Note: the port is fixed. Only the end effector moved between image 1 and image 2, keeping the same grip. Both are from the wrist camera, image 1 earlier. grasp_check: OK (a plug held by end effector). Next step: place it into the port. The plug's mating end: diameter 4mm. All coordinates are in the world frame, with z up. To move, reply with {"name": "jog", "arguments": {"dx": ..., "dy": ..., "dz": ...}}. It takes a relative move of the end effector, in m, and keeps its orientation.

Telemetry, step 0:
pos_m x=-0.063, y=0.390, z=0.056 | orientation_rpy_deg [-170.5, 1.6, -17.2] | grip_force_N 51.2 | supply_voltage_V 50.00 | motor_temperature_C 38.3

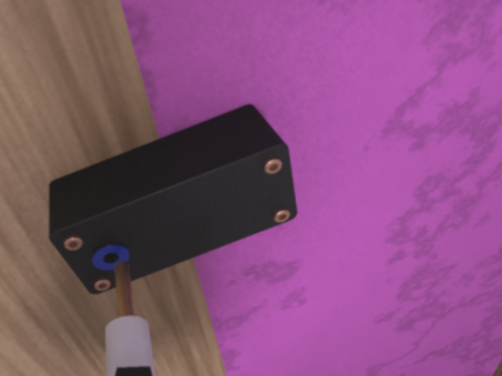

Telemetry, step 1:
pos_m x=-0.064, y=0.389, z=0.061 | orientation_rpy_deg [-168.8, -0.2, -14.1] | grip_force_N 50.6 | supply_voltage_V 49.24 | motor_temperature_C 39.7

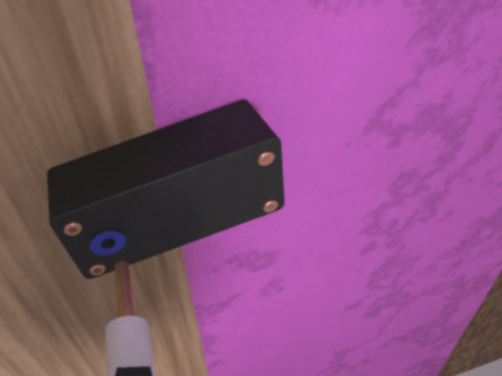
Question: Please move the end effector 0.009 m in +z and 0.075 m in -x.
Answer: {"name": "jog", "arguments": {"dx": -0.075, "dy": 0.000, "dz": 0.009}}

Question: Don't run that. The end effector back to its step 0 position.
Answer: {"name": "jog", "arguments": {"dx": 0.001, "dy": 0.001, "dz": -0.005}}

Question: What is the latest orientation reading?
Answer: [-168.8, -0.2, -14.1]
